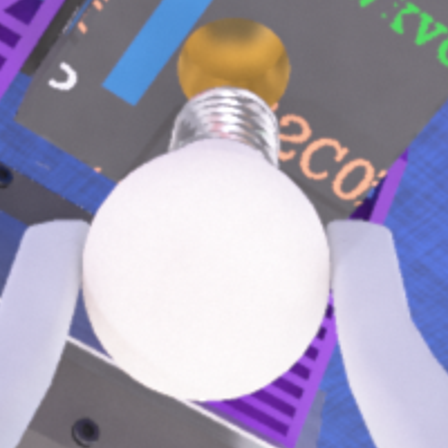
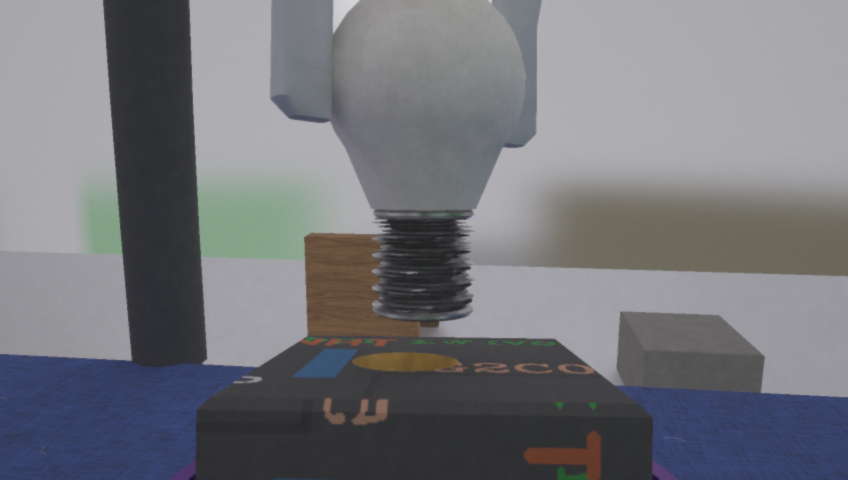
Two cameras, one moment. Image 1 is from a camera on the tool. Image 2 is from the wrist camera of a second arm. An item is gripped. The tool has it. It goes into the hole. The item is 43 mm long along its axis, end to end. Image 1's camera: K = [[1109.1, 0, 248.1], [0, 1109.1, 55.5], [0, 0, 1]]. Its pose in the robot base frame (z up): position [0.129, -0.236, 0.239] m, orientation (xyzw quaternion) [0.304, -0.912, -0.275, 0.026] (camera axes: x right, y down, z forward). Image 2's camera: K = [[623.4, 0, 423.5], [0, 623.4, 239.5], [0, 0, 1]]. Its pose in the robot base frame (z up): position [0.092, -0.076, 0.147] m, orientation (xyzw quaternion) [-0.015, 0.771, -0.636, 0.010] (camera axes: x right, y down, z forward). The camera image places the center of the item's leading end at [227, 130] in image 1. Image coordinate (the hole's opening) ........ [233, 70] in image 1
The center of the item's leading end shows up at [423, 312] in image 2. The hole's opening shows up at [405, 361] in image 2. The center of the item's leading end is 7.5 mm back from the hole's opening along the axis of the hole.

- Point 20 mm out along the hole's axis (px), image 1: [231, 134]
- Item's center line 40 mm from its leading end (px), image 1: [197, 331]
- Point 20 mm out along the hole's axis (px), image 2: [407, 221]
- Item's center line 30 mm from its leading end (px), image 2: [423, 87]
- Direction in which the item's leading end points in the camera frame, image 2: [0.00, 1.00, 0.08]
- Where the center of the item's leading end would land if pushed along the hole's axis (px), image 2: [422, 367]
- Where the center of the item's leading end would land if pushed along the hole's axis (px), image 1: [228, 107]

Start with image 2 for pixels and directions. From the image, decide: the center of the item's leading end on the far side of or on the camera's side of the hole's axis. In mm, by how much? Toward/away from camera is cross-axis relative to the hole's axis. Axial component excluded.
Camera's side, 5 mm

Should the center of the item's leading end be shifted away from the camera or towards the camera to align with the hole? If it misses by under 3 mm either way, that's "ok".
Away

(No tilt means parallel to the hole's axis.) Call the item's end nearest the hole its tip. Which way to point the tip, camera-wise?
Toward the camera.

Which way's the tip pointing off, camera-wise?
Away from the camera.

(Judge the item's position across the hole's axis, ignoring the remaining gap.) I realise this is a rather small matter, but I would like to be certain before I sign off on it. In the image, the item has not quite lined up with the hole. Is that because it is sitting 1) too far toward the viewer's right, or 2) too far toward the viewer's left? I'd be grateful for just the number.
1
